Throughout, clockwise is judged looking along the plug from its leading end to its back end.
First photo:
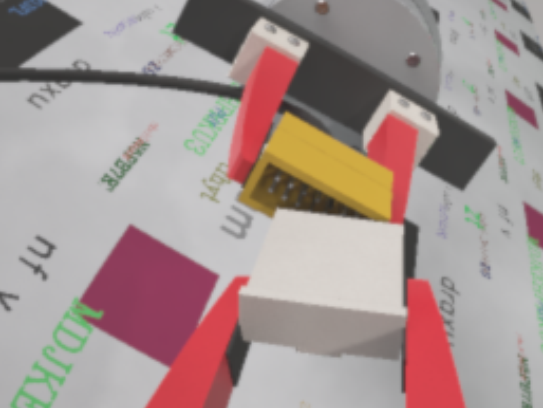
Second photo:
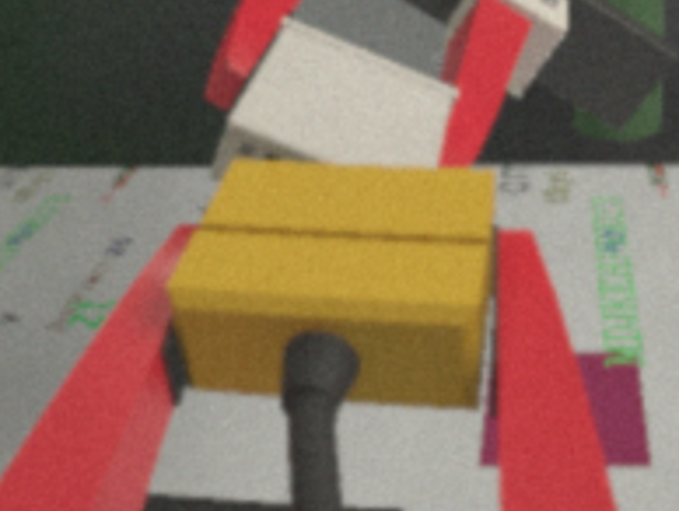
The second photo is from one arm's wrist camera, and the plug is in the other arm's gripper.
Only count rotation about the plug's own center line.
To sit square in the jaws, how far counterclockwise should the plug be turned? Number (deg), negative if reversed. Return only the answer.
-8
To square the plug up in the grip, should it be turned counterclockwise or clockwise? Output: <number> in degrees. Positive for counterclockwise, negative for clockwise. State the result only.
-8
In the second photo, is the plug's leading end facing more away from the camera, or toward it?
toward
